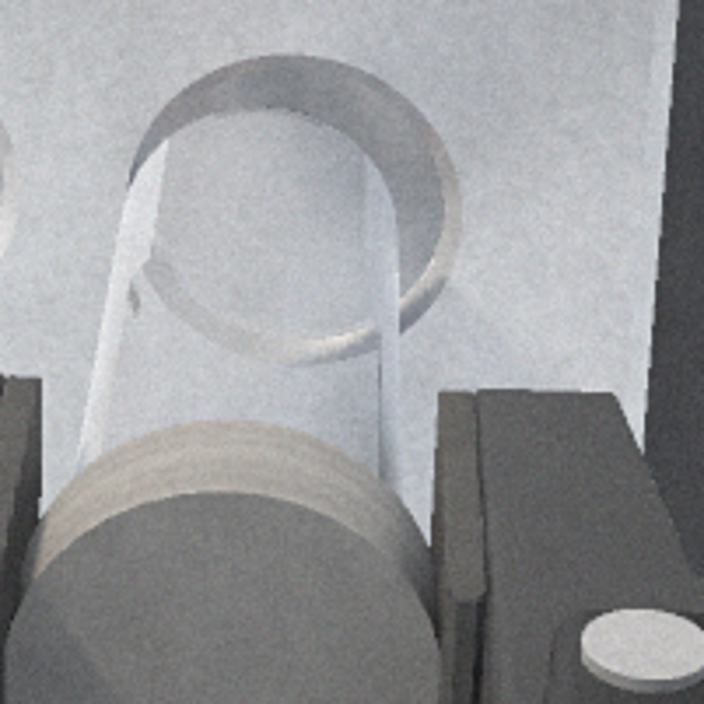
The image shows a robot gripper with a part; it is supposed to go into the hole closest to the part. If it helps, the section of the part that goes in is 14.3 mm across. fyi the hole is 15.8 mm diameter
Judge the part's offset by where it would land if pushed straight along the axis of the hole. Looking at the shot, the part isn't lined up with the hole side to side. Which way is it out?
Left
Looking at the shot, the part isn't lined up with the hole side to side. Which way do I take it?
Right
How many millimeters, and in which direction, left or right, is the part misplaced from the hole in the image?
1.5 mm, left
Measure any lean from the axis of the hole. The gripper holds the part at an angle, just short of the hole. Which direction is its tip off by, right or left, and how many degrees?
Left, 4.6 degrees
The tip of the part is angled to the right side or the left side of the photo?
It is angled to the left side.
